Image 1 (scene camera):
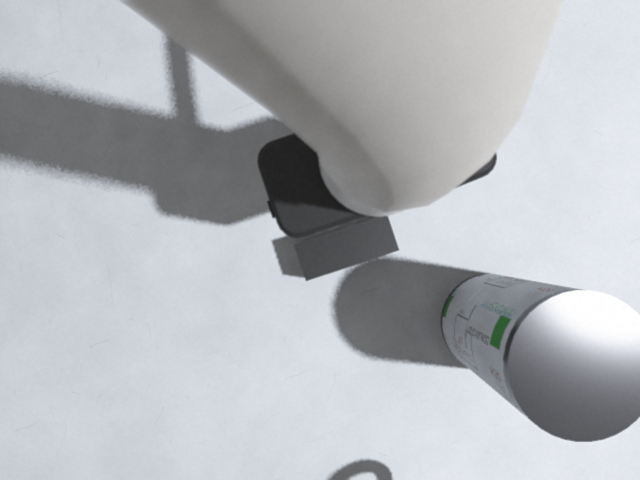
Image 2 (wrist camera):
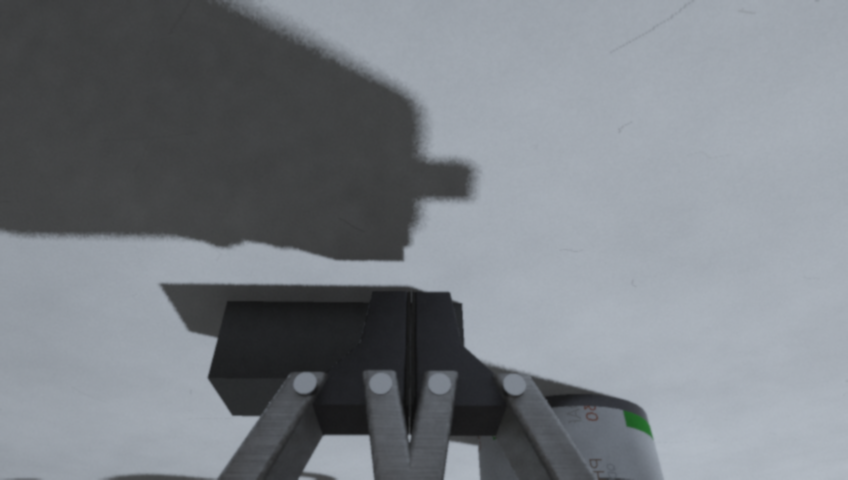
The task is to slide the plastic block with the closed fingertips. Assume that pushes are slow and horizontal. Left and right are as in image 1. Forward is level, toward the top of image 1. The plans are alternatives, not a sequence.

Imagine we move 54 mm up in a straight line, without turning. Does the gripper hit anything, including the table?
No.

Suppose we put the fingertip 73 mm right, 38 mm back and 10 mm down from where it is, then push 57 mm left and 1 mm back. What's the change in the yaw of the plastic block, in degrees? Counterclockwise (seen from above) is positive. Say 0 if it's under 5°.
0

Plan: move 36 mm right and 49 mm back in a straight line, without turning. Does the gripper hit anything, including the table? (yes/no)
yes

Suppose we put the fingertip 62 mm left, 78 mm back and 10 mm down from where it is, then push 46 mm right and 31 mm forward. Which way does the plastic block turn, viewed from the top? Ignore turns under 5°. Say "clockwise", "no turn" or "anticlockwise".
no turn

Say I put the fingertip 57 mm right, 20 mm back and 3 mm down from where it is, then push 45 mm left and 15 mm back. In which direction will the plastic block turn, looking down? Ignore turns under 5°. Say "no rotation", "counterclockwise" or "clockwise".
no rotation

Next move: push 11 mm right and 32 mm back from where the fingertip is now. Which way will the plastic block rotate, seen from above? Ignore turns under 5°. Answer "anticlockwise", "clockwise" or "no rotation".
clockwise

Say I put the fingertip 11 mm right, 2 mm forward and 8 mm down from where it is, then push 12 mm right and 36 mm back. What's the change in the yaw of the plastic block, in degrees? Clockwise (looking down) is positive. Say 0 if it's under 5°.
37

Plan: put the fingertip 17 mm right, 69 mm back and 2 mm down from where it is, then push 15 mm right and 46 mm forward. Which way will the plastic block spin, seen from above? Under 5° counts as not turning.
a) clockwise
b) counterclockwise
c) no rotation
b

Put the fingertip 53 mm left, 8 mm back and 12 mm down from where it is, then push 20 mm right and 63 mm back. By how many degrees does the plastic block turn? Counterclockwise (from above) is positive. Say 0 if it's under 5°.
57

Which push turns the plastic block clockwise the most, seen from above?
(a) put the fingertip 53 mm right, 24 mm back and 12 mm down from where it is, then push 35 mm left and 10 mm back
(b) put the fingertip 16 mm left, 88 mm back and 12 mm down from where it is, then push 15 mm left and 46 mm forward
(b)
